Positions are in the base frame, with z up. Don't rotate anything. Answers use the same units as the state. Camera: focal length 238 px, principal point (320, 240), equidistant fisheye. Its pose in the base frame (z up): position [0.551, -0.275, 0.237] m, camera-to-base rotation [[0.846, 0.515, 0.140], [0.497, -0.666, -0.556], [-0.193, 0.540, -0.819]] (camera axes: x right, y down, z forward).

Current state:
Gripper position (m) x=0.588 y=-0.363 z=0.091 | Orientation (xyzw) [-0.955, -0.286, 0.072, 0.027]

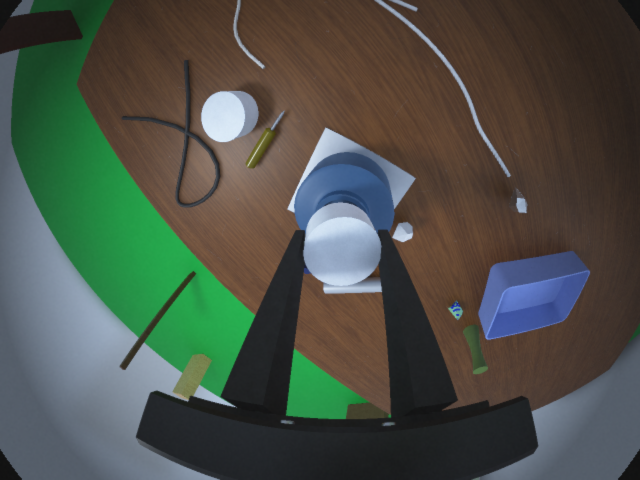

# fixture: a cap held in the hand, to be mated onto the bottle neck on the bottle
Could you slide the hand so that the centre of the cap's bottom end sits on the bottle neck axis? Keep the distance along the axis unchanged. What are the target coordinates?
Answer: x=0.586 y=-0.361 z=0.091
